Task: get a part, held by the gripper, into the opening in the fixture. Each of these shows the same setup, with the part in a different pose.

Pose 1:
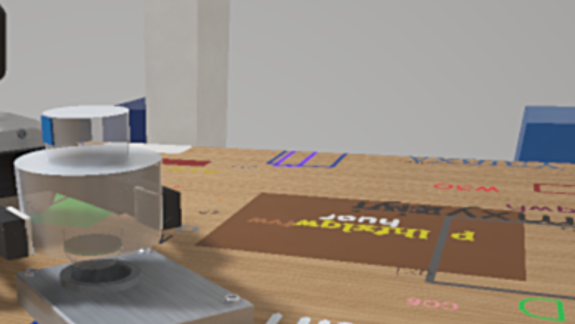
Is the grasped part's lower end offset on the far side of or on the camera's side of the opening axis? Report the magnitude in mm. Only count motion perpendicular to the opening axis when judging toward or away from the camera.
0.9 mm to the camera's side
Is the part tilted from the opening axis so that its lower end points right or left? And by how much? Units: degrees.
0°
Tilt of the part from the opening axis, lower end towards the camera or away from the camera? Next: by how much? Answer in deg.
1° away

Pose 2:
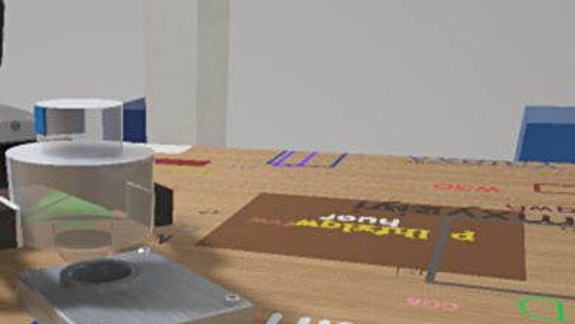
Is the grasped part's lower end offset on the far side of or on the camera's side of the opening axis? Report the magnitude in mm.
2.7 mm to the camera's side
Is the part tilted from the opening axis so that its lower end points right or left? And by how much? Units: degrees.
2° left
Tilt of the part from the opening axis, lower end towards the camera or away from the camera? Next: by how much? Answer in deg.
1° towards

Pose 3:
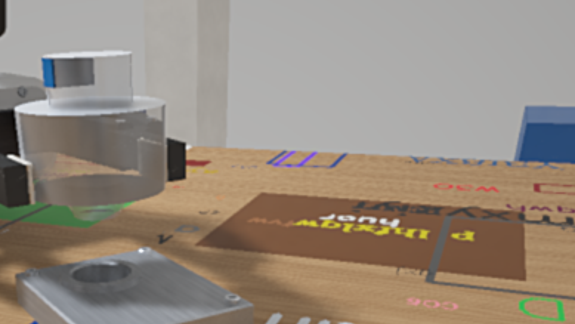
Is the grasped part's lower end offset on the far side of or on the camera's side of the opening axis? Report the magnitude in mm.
0.0 mm
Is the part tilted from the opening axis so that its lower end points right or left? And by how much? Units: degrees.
0°
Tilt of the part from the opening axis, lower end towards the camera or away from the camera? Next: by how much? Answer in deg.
0°

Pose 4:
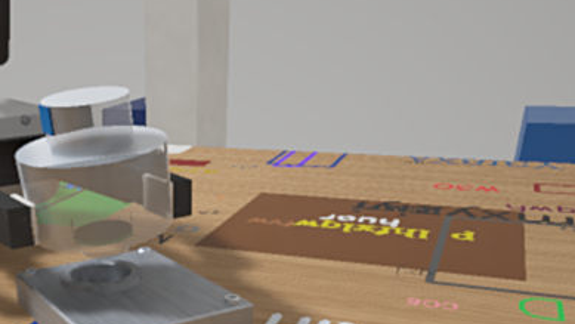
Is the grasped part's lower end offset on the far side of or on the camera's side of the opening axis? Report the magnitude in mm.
6.4 mm to the camera's side
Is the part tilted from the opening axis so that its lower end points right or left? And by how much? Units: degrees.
4° right
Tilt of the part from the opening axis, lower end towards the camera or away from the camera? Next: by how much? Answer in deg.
4° away

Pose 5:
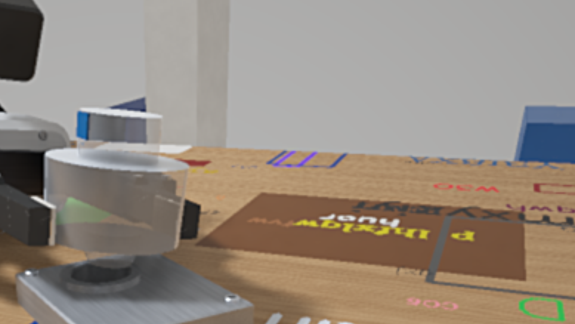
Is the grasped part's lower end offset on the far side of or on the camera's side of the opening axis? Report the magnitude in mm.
1.9 mm to the far side
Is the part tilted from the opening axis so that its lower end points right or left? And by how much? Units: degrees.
7° left
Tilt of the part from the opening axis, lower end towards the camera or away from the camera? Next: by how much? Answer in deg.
3° towards

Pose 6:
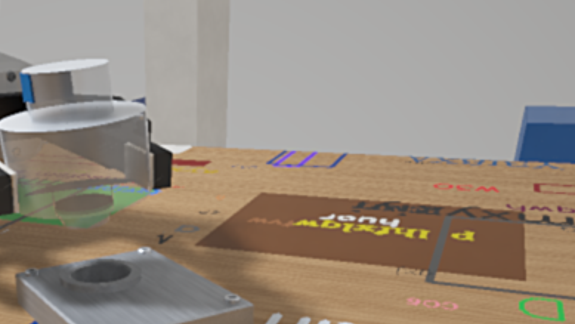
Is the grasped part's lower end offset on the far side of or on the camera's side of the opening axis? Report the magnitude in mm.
1.9 mm to the far side
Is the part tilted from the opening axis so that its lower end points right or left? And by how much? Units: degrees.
4° right
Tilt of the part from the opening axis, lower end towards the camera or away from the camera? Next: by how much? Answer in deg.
2° away

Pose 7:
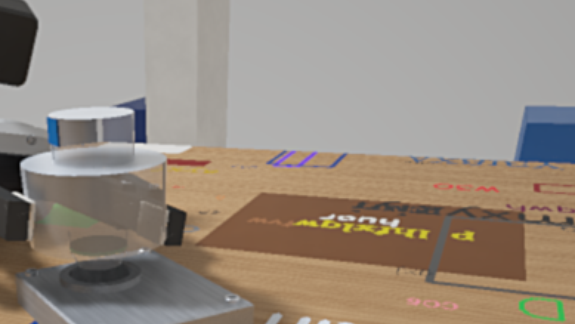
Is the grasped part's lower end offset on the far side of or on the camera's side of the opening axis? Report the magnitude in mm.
0.1 mm to the far side
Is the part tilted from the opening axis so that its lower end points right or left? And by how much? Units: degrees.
0°
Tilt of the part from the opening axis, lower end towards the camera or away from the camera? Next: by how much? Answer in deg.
0°

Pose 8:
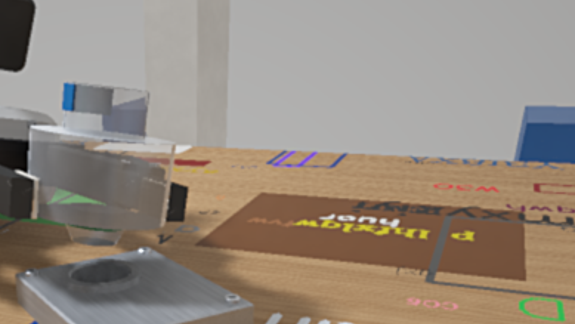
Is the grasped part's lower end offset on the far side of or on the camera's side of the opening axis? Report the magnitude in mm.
0.6 mm to the camera's side
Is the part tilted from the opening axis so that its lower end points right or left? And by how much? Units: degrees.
9° left
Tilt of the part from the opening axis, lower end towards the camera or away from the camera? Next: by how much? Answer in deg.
6° towards
